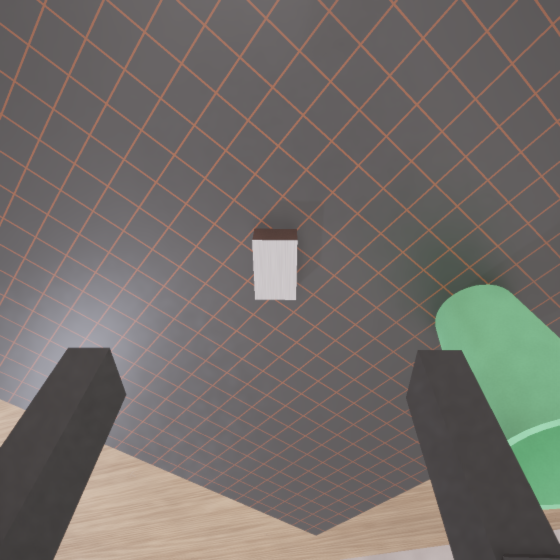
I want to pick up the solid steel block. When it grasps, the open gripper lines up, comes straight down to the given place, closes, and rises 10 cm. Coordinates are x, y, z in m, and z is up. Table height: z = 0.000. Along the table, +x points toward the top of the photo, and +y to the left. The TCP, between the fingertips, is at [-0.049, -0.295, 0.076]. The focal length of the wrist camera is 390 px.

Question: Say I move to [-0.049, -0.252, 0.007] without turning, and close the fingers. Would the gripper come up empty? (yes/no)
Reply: yes

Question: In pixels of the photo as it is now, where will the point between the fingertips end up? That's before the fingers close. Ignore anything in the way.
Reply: [185, 263]

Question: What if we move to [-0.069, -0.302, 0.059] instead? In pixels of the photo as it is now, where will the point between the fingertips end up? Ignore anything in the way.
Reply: [283, 376]

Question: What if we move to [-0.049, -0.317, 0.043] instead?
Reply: [323, 313]

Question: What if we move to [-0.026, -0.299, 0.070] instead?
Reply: [276, 309]

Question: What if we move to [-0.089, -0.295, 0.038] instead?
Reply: [270, 370]
